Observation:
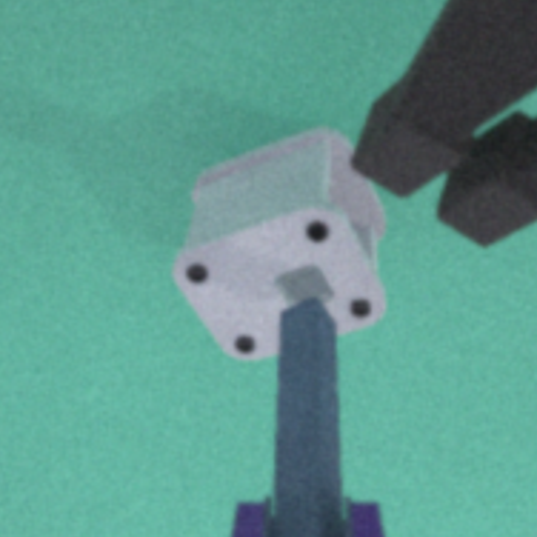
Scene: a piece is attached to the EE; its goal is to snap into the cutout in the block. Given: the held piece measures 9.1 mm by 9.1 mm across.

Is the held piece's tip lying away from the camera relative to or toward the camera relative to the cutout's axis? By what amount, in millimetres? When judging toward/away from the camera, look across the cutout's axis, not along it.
Away, 1.1 mm

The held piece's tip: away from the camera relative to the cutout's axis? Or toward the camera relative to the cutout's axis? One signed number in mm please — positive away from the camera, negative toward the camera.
1.1

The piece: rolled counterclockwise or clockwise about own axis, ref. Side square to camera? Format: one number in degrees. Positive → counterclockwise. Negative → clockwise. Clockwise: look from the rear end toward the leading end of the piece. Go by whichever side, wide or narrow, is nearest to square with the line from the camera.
30

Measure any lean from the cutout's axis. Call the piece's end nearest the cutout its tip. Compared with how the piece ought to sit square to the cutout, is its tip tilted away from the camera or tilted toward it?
Away from the camera

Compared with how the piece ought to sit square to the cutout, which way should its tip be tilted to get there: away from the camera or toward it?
Toward it

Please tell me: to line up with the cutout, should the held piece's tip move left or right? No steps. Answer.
Left

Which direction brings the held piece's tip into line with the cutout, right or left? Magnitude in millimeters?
Left, 1.3 mm
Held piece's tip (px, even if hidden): (308, 318)
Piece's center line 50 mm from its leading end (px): (308, 498)
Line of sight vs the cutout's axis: 39 degrees
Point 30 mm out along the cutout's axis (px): (294, 390)
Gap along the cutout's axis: 8.2 mm
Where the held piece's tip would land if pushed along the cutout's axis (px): (310, 293)
